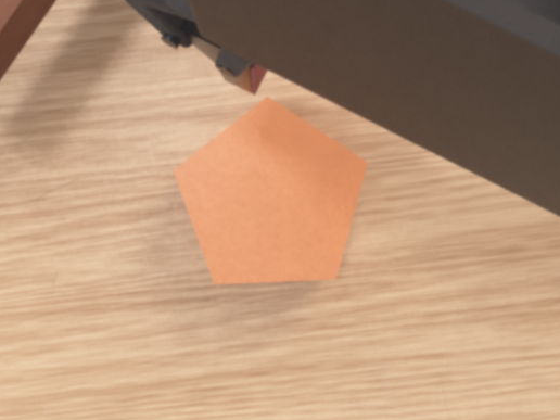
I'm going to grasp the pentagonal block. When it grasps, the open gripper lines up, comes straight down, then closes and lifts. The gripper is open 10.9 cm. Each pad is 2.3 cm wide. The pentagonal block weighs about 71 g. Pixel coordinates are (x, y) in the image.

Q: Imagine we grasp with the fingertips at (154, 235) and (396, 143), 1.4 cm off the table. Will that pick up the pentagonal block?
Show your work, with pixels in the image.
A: Way in: clear.
The fingers overlap it by 0.5 cm from their tips.
Width at the pads: 7.5 cm
Once gripped, the pads press on it head-on.
Weight: about 71 g
Center of mass: (271, 198), 0.4 cm horizontally from the middle of where it's gripped
The pads can hold that.
Answer: Yes
